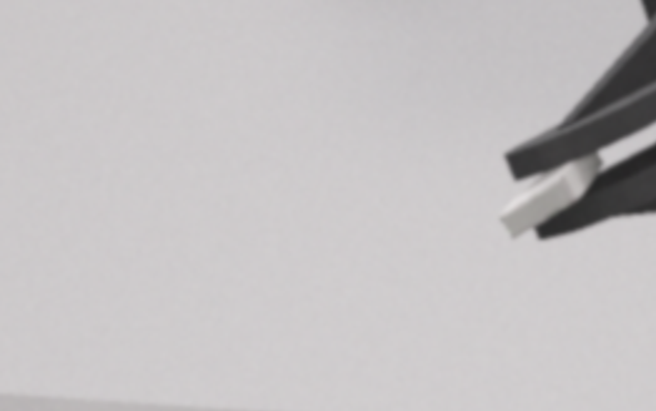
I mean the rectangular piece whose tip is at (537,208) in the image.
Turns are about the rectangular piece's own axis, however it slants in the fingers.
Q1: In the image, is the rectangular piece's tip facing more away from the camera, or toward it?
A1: toward
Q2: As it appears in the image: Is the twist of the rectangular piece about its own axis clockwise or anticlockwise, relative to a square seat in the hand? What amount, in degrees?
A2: anticlockwise, 10°
